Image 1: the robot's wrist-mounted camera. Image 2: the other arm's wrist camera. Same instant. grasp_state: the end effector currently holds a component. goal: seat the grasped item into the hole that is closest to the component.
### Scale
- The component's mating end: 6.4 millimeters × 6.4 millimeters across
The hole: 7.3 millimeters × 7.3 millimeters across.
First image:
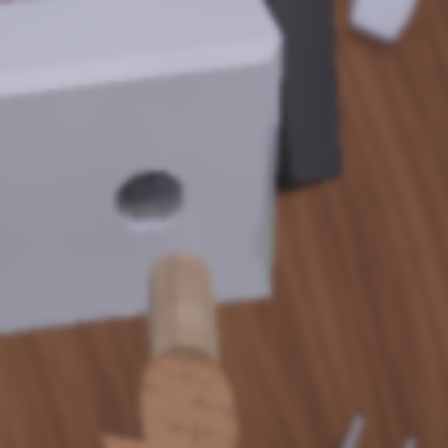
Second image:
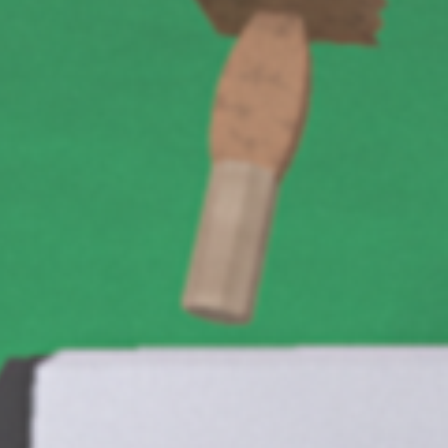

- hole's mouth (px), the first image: (149, 200)
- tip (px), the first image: (180, 274)
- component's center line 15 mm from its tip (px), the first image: (183, 371)
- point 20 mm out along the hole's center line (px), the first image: (192, 317)
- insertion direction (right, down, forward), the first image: [-0.15, -0.59, 0.79]
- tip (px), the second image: (216, 315)
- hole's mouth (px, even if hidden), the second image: (230, 382)
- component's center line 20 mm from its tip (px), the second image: (257, 124)
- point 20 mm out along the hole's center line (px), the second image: (230, 173)
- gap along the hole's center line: 7 mm
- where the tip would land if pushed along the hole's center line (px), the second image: (215, 392)
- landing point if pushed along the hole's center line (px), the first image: (165, 234)

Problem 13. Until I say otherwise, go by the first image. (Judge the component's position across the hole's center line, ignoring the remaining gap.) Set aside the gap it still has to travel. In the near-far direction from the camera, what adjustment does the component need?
Move it nearer the camera.

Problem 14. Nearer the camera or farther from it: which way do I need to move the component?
Nearer the camera.

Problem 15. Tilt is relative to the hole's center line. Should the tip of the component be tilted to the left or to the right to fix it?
The tip should be tilted to the left.
